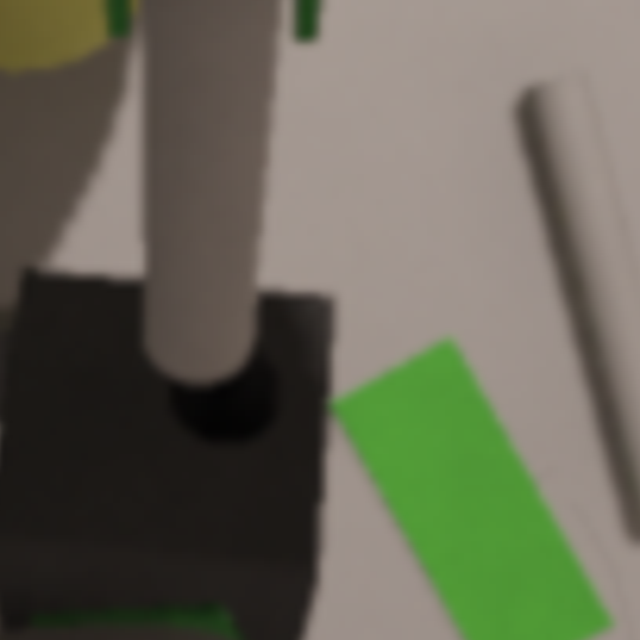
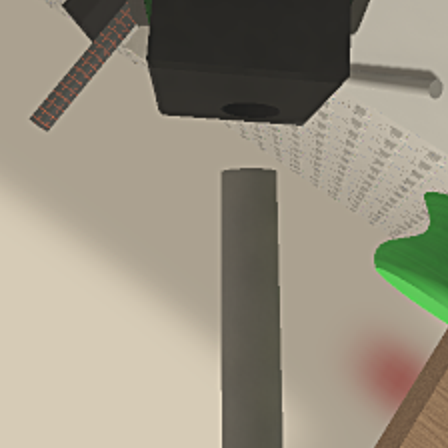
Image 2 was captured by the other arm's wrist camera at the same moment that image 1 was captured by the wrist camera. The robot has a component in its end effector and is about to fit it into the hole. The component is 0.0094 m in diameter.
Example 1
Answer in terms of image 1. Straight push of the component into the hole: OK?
No. Swing the component's back end 4 degrees toward the camera, pivoting on its tip. Shift the component 2.8 mm right. Then guide it straight in.
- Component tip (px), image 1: [198, 335]
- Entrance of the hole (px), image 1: [226, 393]
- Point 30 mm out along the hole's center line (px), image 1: [239, 228]
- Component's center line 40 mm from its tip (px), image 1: [210, 28]
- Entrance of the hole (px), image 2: [250, 110]
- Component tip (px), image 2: [248, 172]
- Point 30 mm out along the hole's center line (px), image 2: [240, 286]
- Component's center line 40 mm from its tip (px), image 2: [252, 432]
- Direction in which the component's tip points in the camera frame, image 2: [-0.01, -0.98, 0.20]
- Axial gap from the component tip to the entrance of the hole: 11.3 mm
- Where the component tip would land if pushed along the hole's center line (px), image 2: [252, 106]
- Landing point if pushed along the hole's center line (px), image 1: [195, 390]
